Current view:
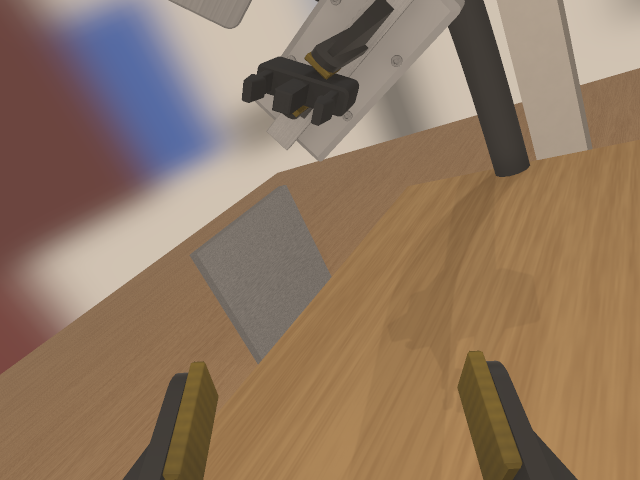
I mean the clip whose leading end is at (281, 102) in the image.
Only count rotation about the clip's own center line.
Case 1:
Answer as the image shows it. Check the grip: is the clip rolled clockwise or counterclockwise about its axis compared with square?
Counterclockwise

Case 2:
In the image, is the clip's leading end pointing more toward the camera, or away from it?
Toward

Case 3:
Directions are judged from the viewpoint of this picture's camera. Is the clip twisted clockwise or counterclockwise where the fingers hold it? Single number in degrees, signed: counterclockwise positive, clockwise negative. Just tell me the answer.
27.2

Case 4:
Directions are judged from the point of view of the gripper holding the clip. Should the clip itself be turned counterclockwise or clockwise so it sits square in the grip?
Counterclockwise

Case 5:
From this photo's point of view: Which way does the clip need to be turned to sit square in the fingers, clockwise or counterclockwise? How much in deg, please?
27.2° clockwise
